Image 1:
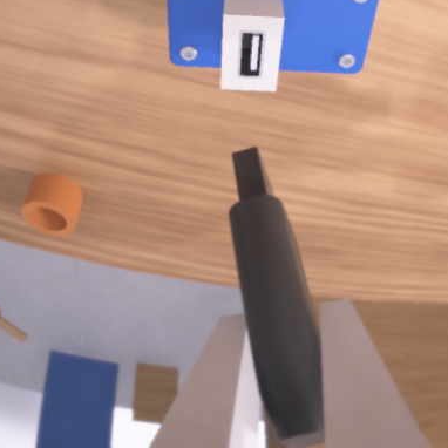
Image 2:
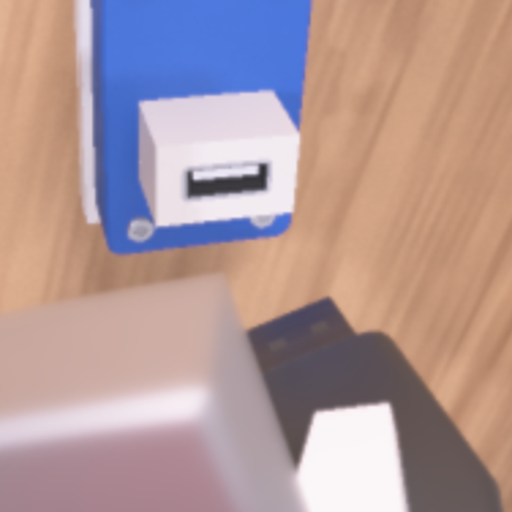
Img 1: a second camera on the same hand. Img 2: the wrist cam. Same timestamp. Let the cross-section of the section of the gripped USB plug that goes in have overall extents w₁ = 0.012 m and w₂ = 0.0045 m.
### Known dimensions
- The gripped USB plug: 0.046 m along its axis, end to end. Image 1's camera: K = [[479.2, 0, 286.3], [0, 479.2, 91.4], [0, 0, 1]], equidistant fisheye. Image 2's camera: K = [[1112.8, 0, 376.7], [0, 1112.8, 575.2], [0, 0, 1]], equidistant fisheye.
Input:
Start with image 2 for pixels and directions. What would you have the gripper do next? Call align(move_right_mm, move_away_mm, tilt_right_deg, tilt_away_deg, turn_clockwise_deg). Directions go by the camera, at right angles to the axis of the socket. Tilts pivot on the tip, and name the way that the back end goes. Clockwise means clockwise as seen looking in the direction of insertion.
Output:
align(0.9, 0.3, -4, 7, 18)
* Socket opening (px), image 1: (250, 55)
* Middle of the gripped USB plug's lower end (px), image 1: (252, 170)
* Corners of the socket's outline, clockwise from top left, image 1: (242, 32), (263, 33), (259, 76), (239, 75)
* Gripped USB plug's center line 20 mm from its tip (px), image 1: (273, 270)
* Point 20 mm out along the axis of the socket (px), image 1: (251, 112)
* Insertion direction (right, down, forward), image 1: [-0.06, -0.63, 0.77]
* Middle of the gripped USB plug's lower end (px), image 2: (289, 327)
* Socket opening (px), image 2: (227, 180)
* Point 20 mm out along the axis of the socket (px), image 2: (262, 254)
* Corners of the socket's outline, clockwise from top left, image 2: (186, 170), (268, 163), (266, 190), (185, 198)
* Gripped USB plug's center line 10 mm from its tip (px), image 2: (314, 369)
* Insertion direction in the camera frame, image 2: [-0.33, -0.75, 0.58]
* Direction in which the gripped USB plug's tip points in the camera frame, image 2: [-0.35, -0.65, 0.67]
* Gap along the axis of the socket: 36.2 mm
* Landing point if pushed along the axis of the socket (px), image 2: (220, 181)
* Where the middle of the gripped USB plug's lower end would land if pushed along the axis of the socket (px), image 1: (251, 51)
